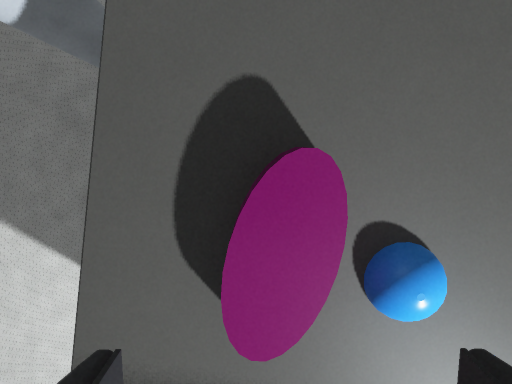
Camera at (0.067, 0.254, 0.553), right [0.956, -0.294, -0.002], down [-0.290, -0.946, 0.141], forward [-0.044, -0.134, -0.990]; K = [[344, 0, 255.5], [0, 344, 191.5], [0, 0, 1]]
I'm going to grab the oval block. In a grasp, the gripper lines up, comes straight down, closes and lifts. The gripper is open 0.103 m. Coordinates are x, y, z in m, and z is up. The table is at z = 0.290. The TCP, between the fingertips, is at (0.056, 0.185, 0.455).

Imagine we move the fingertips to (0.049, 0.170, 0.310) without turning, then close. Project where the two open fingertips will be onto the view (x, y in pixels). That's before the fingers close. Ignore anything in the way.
(196, 260) and (337, 259)

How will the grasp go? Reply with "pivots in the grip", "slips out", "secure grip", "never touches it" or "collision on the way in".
secure grip
